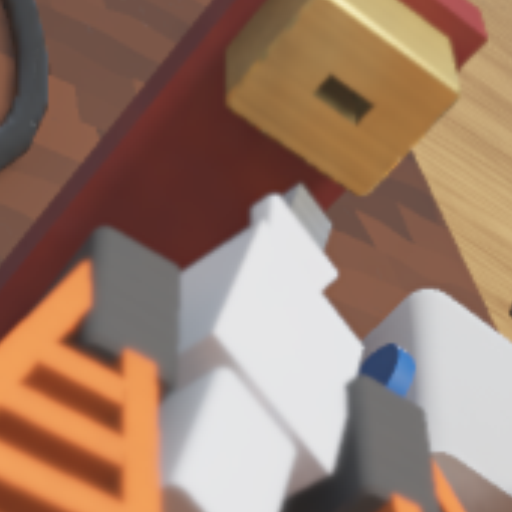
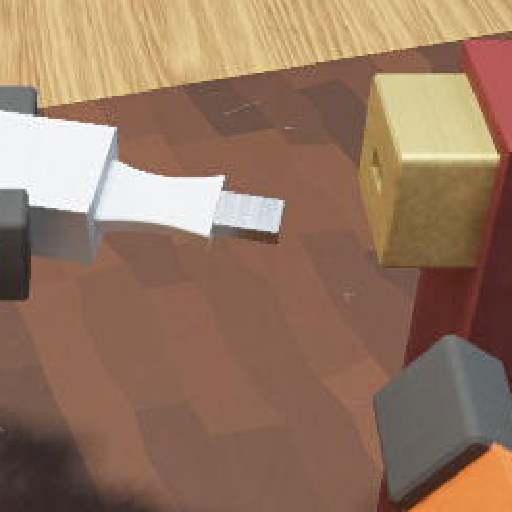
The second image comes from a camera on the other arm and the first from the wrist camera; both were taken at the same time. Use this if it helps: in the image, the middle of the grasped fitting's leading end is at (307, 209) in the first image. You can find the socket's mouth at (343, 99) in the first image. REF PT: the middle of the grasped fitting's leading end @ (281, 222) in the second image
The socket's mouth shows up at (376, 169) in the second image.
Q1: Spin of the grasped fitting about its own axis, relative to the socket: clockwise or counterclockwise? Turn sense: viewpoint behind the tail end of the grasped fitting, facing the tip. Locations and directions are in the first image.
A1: clockwise
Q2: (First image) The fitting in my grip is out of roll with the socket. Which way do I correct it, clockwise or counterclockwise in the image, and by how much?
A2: Counterclockwise, by 13°.
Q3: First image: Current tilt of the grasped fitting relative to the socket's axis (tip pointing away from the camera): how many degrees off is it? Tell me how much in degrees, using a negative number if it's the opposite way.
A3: 10
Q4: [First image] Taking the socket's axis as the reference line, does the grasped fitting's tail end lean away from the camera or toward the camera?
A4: toward
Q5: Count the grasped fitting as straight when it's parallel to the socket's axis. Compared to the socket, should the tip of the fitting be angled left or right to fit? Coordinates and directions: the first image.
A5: Left.
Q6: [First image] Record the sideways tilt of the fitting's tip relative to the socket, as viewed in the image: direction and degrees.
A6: Right, 10°
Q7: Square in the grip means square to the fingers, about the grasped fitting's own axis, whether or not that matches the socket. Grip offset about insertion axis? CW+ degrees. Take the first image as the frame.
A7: +15°
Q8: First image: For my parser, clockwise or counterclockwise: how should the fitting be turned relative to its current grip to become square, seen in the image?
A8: counterclockwise
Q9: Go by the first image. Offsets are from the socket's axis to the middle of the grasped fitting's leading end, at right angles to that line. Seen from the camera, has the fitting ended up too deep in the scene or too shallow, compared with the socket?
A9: Too deep
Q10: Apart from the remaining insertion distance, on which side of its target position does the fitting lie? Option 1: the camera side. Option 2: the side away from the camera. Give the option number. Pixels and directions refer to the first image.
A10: 2
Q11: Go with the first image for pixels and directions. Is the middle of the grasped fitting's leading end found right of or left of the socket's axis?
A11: left
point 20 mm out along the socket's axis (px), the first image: (355, 203)
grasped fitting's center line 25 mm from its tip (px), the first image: (264, 323)
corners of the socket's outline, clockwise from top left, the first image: (330, 72), (375, 105), (356, 126), (311, 94)
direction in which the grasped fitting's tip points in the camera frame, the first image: [0.20, -0.53, 0.82]
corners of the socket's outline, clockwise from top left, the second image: (374, 145), (382, 173), (379, 194), (371, 166)
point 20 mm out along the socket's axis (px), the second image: (213, 169)
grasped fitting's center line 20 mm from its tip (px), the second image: (126, 199)
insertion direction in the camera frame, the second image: [1.00, 0.00, 0.02]
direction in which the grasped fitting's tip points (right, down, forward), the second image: [0.97, 0.15, -0.17]
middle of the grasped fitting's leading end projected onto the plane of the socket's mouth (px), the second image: (370, 222)
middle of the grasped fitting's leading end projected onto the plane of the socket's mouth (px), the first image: (303, 152)
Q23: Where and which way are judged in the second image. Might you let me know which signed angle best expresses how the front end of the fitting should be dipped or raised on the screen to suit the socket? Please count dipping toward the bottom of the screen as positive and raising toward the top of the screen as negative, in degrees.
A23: -8°
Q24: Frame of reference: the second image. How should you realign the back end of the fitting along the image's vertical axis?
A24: Tilt it down
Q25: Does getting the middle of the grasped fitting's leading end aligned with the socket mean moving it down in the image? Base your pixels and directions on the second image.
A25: no
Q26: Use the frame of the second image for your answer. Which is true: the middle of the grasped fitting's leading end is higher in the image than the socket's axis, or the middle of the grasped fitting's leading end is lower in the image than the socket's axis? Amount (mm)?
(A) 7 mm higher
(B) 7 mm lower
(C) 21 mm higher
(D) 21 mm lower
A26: B
